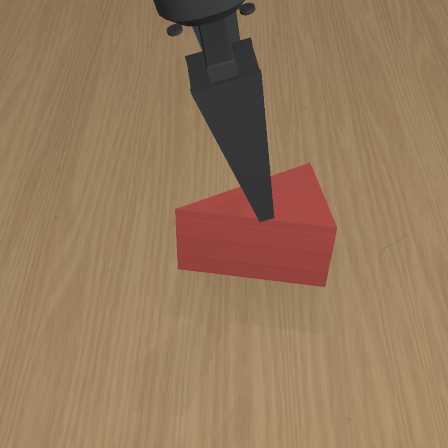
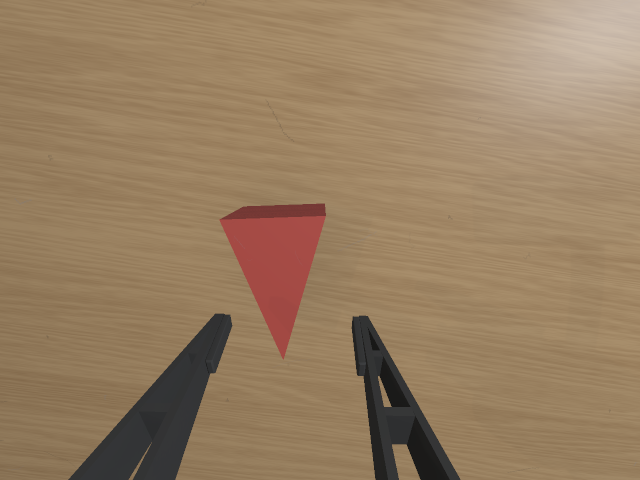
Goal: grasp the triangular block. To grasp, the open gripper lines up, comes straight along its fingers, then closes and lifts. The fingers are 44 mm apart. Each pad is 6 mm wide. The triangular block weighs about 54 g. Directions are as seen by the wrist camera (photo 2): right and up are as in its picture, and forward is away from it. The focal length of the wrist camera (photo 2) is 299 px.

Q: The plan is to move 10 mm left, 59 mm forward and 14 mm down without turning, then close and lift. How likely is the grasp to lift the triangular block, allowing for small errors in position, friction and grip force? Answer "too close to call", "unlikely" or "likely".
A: likely

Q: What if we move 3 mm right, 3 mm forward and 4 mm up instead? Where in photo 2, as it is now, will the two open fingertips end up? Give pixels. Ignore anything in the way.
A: (241, 305) and (358, 307)

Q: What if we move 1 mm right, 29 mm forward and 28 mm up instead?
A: (252, 241) and (347, 243)
